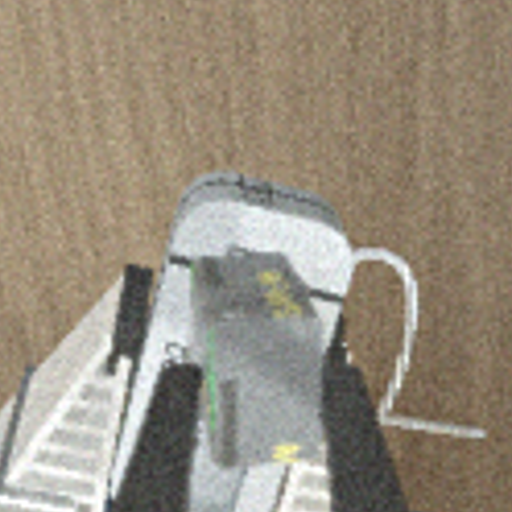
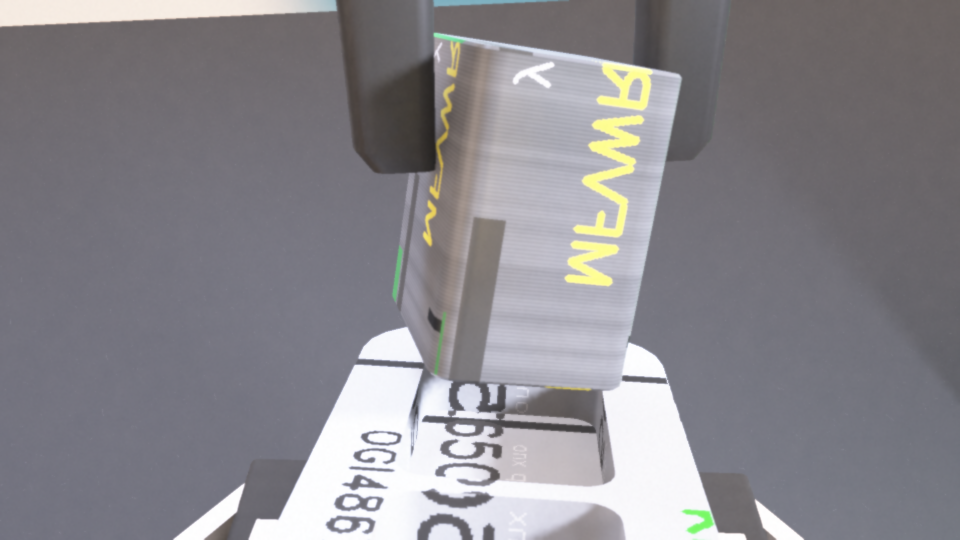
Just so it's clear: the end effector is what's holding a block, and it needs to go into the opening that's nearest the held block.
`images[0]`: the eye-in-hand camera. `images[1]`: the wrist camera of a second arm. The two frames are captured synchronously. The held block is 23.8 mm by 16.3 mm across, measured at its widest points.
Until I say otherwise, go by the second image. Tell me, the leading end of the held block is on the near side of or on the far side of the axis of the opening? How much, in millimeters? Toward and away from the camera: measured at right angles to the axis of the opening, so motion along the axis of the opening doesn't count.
4.3 mm to the far side
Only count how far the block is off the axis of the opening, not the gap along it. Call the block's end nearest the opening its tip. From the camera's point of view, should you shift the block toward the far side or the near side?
The near side
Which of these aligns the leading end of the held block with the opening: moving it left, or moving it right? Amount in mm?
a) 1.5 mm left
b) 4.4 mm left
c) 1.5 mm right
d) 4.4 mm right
c
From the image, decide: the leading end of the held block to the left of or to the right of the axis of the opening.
left
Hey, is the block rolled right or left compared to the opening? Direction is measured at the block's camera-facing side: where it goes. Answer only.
right
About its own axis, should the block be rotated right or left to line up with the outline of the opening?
left
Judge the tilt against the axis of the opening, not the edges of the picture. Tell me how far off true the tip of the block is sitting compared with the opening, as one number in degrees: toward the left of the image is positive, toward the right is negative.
6.1°
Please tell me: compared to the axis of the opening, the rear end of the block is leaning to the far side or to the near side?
far side
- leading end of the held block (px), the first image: (240, 321)
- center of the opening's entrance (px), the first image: (242, 331)
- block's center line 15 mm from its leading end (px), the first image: (255, 362)
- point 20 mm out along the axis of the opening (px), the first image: (246, 388)
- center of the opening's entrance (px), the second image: (508, 413)
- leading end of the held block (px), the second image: (496, 337)
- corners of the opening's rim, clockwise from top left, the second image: (426, 356), (598, 367), (618, 489), (390, 473)
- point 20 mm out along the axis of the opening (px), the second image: (521, 187)
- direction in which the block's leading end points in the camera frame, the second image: [-0.15, 0.96, 0.24]
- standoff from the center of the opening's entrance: 5.4 mm
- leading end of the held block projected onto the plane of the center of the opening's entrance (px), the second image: (493, 393)
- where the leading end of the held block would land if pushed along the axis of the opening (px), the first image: (239, 307)
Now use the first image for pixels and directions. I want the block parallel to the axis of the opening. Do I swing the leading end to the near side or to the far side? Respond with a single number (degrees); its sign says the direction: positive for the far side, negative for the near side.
-0.4
